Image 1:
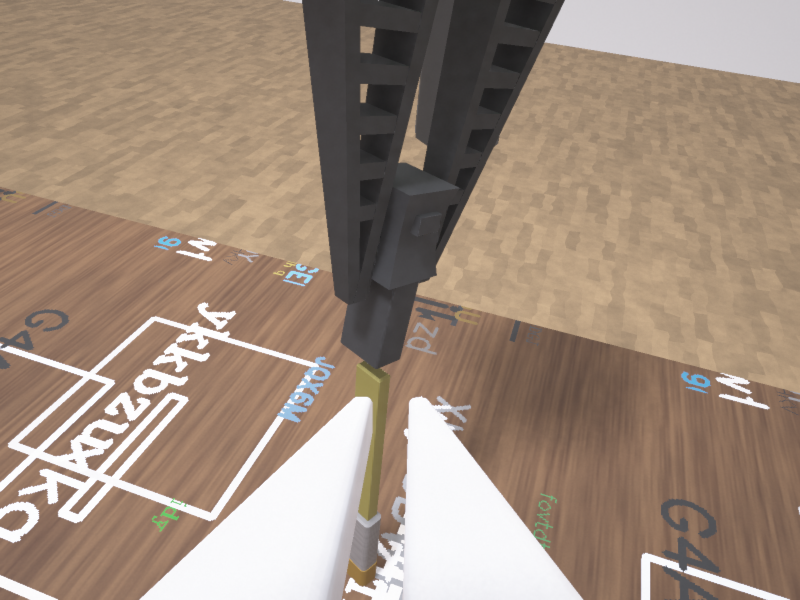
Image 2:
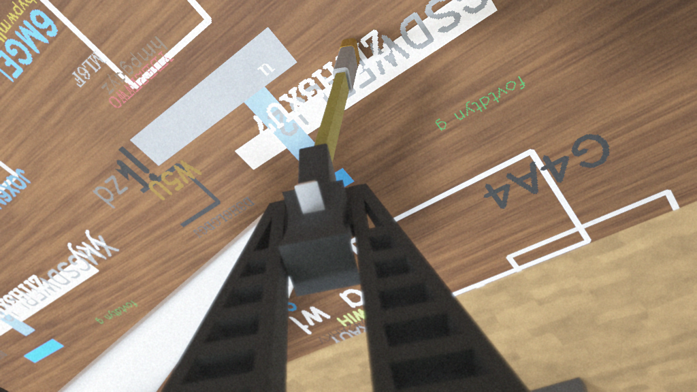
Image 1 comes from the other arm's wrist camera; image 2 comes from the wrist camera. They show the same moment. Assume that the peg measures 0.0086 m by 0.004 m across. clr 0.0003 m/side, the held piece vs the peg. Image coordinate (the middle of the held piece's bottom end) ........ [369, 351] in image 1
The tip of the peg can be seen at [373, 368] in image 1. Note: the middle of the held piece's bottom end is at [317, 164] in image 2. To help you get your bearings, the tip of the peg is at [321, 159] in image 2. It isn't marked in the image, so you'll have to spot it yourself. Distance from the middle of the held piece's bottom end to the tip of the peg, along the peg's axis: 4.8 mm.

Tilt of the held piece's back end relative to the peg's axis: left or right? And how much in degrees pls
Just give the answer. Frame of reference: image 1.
Right, 7°
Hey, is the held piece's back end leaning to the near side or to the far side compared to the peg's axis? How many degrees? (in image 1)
Far side, 7°
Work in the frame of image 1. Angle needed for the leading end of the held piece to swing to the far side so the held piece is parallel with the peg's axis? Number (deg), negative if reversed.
7
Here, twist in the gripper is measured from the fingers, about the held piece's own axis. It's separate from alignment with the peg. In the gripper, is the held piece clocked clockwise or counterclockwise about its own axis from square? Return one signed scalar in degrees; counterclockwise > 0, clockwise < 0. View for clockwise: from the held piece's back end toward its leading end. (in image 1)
0
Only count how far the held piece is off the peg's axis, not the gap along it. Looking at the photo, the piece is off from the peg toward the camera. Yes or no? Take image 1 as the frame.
No
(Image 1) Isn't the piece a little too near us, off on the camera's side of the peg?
No
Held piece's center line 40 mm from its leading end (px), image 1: [402, 199]
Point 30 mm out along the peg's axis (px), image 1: [381, 268]
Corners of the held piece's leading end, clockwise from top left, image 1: [339, 342], [364, 333], [400, 359], [376, 370]
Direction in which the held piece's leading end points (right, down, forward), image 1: [-0.20, 0.86, 0.48]
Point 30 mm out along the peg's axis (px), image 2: [305, 221]
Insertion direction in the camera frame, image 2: [0.11, -0.60, 0.79]
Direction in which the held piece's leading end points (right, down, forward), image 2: [-0.06, -0.58, 0.81]
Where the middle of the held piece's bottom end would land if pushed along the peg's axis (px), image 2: [320, 155]
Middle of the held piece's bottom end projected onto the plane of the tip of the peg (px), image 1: [368, 365]
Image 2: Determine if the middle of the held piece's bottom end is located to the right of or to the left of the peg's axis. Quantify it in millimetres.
Left, 1 mm
